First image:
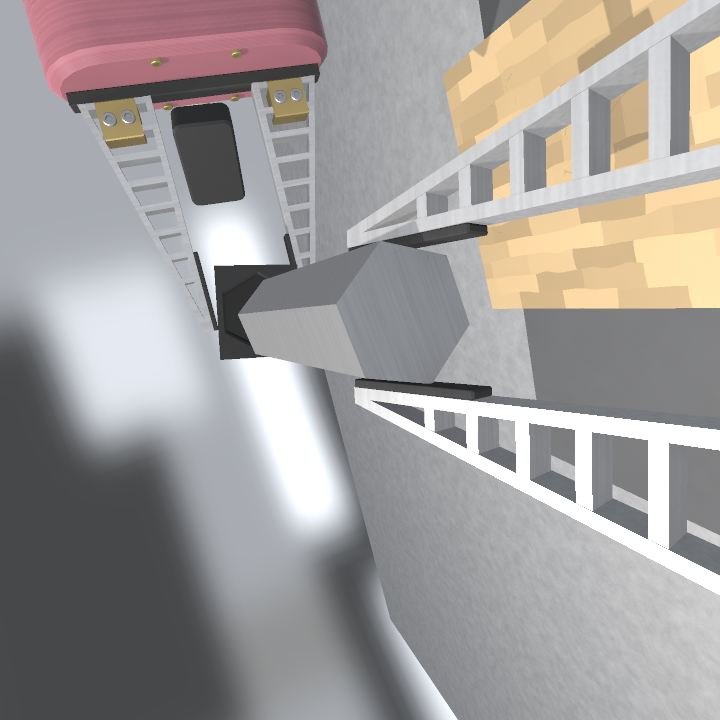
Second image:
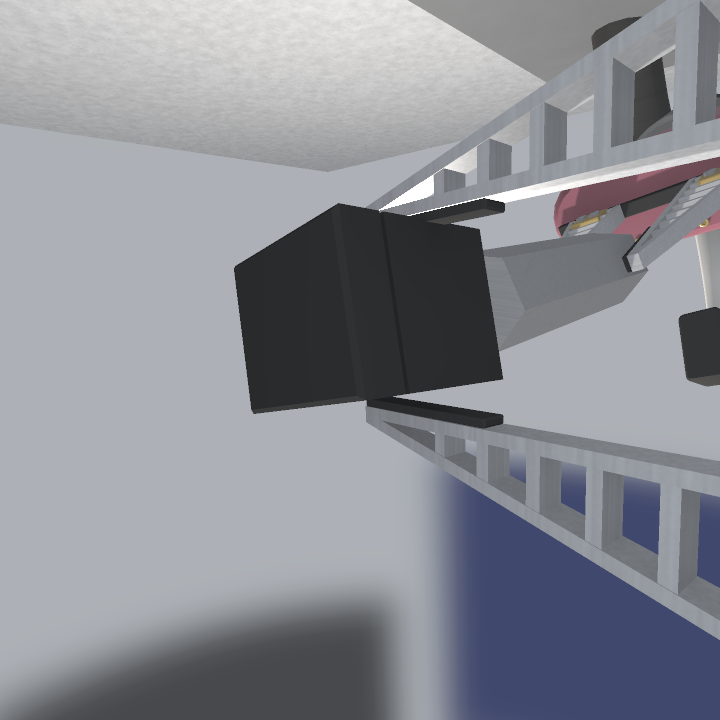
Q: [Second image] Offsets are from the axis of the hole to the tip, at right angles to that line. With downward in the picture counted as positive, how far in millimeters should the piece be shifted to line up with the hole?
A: +5.3 mm

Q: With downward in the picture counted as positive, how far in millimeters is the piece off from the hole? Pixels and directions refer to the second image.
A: -5.3 mm

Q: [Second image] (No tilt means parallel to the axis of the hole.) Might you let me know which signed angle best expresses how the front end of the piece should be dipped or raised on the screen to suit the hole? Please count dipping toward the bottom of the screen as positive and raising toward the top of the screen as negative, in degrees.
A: -10°

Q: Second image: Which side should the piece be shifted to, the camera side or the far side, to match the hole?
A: The camera side, 5.1 mm.

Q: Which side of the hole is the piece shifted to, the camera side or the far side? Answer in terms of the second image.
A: The far side, 5.1 mm.
